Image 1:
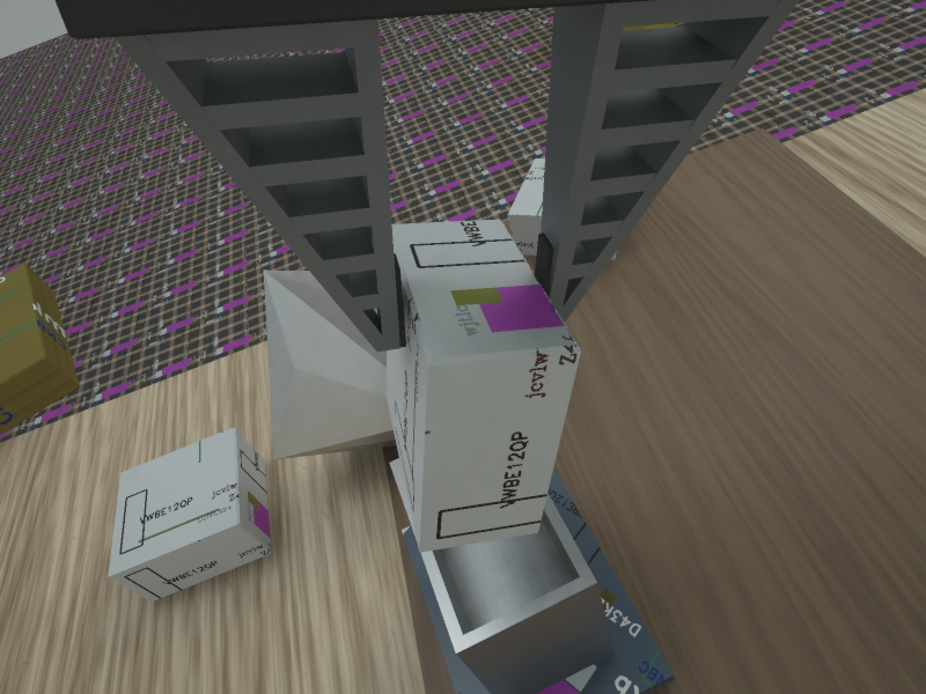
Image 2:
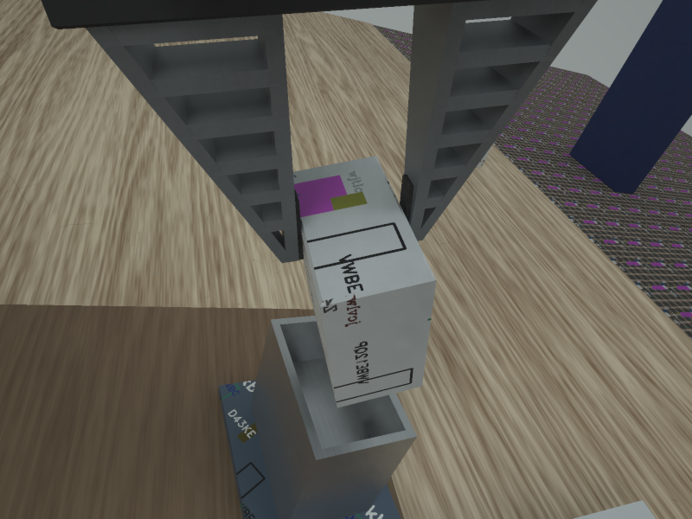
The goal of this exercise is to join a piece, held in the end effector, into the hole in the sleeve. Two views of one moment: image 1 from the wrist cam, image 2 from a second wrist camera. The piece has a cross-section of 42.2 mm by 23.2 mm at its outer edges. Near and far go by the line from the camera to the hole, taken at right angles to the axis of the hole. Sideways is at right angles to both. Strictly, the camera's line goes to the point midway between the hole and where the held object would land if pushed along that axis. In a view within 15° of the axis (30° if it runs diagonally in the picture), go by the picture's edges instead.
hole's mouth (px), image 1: (481, 515)
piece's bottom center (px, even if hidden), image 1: (454, 461)
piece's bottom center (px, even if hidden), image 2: (360, 332)
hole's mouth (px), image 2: (338, 374)
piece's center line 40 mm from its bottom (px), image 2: (353, 238)
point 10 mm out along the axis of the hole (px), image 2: (346, 354)
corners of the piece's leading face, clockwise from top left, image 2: (310, 288), (376, 273), (418, 385), (339, 405)
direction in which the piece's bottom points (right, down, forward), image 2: [0.06, 0.66, 0.75]
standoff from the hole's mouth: 22 mm
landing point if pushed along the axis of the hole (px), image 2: (340, 378)
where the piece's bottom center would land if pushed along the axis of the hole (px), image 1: (478, 509)

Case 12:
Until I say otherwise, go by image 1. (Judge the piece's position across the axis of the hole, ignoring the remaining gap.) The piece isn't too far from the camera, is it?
Yes, it is.

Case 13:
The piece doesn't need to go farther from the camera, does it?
No, it doesn't.

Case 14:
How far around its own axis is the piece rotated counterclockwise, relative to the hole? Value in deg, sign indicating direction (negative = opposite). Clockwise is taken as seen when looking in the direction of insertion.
-6

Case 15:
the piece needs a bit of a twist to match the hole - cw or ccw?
ccw

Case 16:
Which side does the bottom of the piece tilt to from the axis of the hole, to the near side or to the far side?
near side

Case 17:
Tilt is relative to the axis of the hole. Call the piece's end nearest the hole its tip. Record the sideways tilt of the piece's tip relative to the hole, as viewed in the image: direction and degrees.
Left, 21°

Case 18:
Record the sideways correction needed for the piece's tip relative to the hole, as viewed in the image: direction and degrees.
Right, 21°

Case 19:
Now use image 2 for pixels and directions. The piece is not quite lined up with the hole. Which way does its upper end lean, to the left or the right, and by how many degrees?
To the left, 14°
